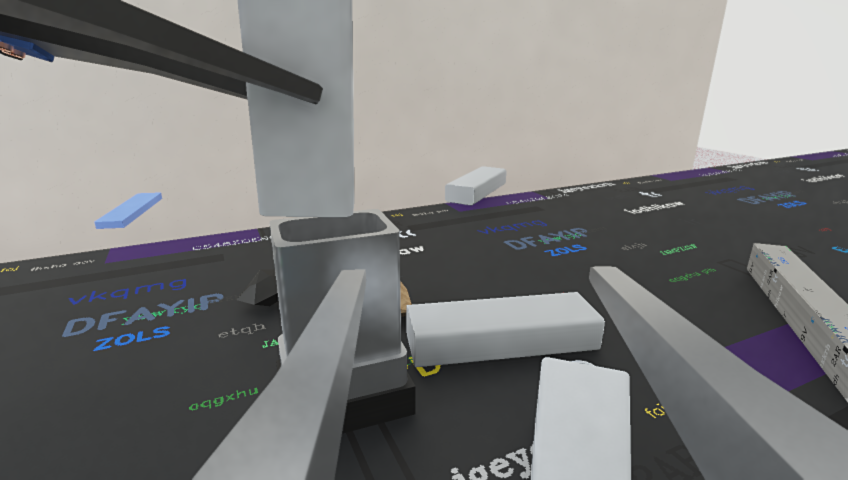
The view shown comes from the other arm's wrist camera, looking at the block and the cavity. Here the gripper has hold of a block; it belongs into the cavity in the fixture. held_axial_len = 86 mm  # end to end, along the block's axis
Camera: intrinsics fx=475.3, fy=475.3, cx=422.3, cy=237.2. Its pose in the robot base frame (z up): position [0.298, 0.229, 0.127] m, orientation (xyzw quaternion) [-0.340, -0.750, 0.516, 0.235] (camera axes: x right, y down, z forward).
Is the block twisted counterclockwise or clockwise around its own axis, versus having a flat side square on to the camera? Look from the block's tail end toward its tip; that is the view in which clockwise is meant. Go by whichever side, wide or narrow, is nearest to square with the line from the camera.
clockwise
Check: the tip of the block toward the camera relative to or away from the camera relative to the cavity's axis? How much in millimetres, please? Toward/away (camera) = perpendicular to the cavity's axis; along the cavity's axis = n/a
0.7 mm toward
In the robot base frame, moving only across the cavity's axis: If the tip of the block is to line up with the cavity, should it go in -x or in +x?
-x
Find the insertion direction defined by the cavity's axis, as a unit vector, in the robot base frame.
[0.00, 0.00, -1.00]
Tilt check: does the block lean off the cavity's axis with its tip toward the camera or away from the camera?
away
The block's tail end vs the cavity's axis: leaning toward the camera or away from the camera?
toward
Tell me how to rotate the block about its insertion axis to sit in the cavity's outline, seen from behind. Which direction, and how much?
Counterclockwise, 16 degrees
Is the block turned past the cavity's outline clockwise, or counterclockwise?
clockwise
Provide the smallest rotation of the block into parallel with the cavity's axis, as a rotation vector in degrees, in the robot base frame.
[5, -1, 0]
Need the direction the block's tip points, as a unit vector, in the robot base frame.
[-0.03, -0.09, -1.00]
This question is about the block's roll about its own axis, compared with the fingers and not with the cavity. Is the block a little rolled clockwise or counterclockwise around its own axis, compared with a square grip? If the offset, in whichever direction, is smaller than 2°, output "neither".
clockwise
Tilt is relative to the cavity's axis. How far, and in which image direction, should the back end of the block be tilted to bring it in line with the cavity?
2° to the left
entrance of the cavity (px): (332, 225)
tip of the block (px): (309, 207)
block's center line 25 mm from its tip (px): (304, 131)
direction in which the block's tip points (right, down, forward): [-0.05, 0.90, 0.43]
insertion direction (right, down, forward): [0.00, 0.93, 0.36]
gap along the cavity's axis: 7.4 mm
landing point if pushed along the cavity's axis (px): (310, 228)
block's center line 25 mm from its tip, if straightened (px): (302, 130)
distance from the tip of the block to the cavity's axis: 7.3 mm
